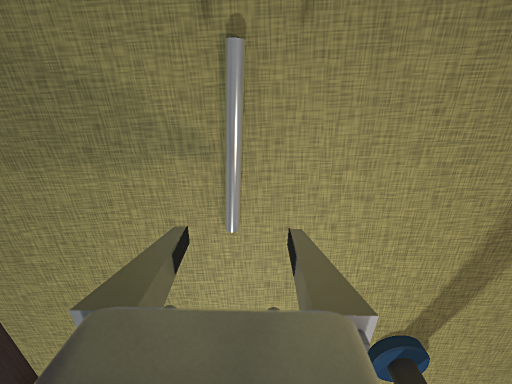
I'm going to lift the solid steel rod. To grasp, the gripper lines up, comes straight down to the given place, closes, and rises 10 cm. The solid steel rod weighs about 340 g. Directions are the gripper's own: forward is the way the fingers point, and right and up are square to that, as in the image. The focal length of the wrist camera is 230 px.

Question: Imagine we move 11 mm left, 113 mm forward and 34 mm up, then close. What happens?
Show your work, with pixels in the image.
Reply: Open fingertips: [205, 145] and [266, 146]
Their height above the table: 6 mm
Way in: clear.
The fingers overlap it by 11 mm from their tips.
Width at the pads: 16 mm
Once gripped, the pads press on it head-on.
Weight: about 340 g
Center of mass: [233, 149], 3 mm horizontally from the middle of where it's gripped
The pads can hold that.
Answer: It's held firmly, and lifts cleanly.
